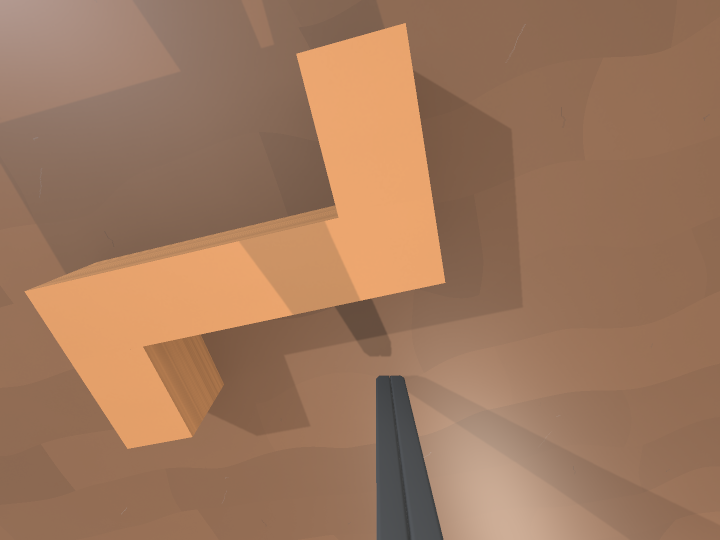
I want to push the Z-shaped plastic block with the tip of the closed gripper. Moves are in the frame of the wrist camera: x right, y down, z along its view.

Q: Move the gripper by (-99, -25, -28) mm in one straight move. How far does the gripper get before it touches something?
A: About 74 mm

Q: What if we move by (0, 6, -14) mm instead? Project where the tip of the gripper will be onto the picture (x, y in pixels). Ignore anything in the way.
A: (393, 411)

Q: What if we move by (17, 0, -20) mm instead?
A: (447, 399)

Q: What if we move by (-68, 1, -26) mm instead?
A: (176, 411)

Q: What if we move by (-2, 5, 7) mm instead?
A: (383, 383)
